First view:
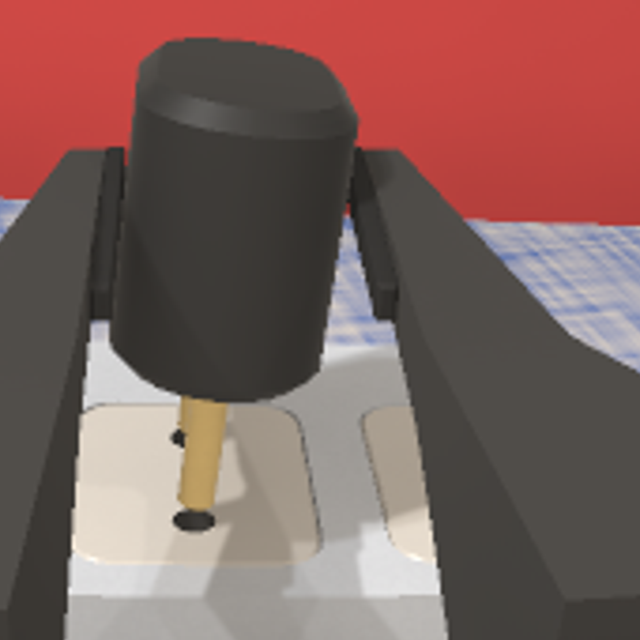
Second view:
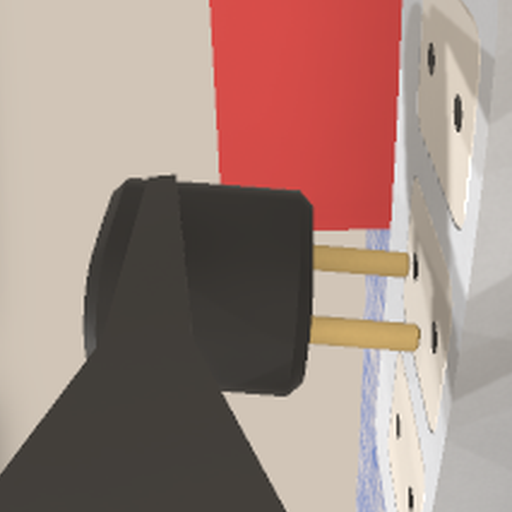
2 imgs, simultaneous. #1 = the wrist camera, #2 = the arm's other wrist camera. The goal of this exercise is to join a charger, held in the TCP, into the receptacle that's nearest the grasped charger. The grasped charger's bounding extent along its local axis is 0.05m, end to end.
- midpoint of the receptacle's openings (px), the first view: [191, 477]
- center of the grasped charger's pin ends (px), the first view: [194, 465]
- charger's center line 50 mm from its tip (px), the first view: [247, 71]
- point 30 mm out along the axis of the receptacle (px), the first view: [200, 258]
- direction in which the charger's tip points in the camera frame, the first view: [-0.12, 0.97, 0.23]
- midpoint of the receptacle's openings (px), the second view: [424, 300]
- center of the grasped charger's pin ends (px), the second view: [413, 300]
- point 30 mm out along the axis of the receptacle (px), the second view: [239, 305]
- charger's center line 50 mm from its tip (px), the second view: [104, 274]
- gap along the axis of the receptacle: 1.9 mm
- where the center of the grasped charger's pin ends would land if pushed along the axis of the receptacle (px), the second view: [424, 299]
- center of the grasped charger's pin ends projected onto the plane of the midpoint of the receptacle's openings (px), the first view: [194, 478]
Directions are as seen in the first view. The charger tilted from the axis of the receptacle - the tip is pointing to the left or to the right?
left
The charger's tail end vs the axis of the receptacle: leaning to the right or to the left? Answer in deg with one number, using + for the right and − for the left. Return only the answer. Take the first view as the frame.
5
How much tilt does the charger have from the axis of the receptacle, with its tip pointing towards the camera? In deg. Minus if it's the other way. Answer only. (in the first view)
4
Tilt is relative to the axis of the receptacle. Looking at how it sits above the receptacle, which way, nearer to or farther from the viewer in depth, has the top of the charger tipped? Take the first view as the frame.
Away from the viewer
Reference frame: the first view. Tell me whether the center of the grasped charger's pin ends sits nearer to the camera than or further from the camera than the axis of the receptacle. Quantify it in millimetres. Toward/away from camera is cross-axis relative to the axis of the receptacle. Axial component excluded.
nearer, 0.1 mm
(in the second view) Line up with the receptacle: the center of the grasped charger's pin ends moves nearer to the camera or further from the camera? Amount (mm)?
further, 0.3 mm
